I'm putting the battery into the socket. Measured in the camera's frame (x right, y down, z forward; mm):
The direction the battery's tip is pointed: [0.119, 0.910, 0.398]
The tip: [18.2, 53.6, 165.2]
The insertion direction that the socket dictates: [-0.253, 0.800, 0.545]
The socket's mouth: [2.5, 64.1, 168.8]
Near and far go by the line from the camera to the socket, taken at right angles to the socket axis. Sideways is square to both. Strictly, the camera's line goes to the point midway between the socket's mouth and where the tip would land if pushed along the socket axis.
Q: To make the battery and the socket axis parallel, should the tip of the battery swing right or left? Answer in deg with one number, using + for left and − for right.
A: 23.9

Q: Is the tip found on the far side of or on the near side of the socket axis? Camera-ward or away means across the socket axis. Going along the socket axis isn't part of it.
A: Far side

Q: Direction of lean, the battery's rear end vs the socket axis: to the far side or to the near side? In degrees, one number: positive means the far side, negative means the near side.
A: 1.4

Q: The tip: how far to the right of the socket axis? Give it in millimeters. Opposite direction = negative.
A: 10.2
